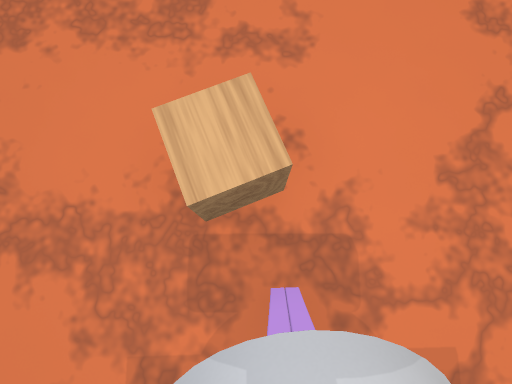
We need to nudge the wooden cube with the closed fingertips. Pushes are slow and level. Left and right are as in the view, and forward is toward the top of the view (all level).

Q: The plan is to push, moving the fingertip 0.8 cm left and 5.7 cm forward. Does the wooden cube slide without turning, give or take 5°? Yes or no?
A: No

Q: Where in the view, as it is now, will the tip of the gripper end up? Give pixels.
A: (264, 163)

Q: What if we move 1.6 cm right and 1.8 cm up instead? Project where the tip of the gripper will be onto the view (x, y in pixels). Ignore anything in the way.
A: (334, 306)
